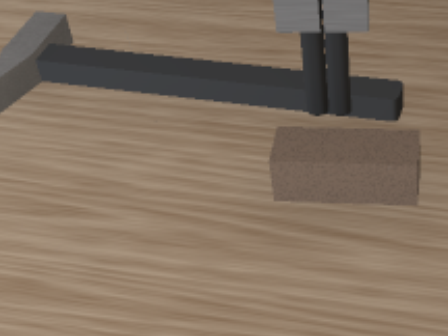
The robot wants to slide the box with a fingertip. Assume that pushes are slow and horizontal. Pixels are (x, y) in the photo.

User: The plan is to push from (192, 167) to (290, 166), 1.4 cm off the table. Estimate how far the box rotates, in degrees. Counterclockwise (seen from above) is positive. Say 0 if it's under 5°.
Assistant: 0
